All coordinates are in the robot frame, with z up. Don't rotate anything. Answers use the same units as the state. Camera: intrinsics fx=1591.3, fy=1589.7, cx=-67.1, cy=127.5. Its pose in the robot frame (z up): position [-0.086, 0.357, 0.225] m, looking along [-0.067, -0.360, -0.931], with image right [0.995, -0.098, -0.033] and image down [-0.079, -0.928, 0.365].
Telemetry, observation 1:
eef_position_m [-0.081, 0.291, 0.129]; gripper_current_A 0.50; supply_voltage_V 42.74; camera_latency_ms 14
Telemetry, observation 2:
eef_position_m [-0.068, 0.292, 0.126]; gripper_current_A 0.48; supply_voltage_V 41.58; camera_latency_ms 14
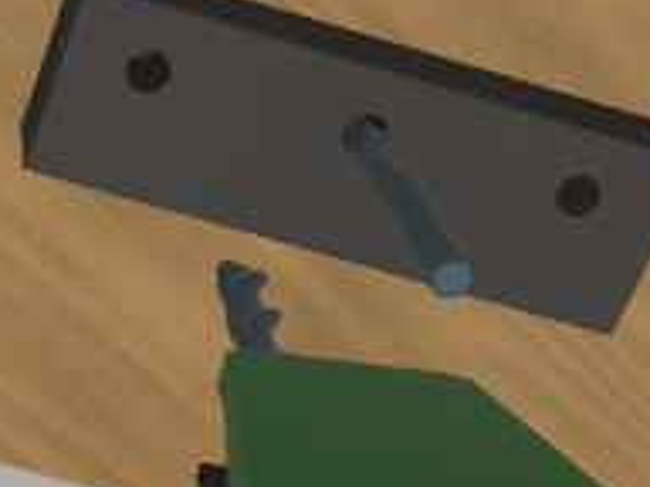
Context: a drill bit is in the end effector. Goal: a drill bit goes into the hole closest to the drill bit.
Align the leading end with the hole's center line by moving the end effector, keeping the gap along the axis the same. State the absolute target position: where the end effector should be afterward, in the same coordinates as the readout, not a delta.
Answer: [-0.072, 0.294, 0.126]
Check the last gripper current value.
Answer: 0.48 A
